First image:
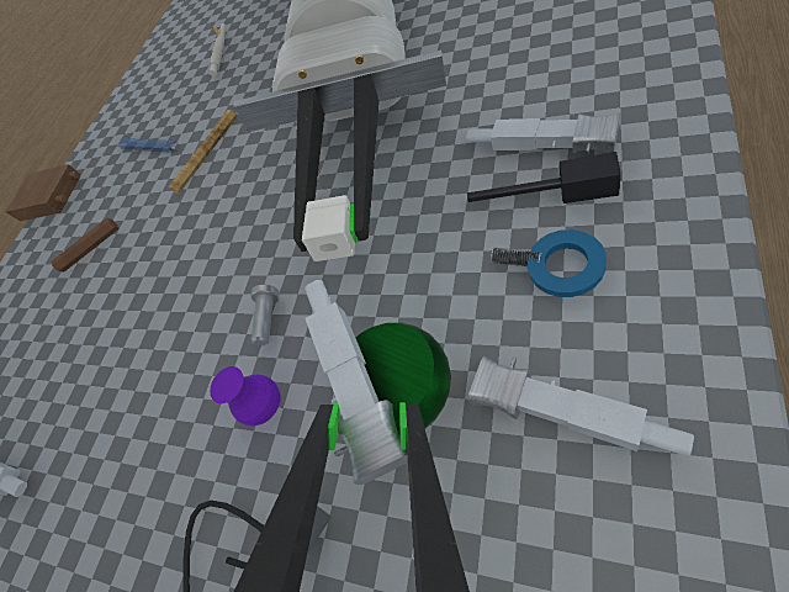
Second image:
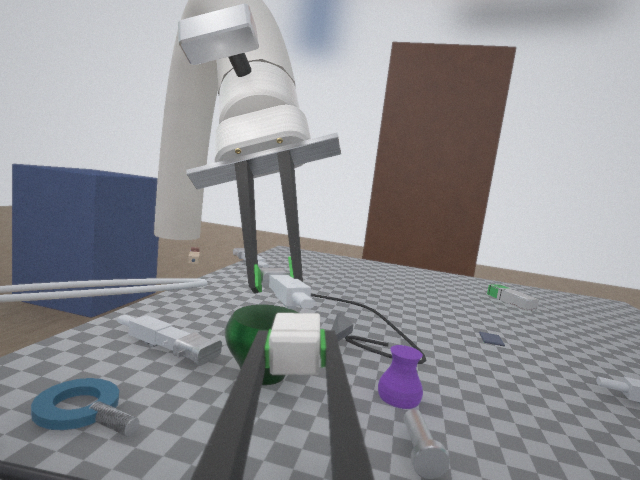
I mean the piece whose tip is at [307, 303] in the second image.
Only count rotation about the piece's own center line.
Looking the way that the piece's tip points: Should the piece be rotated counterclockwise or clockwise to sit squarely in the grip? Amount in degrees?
Clockwise, 18°
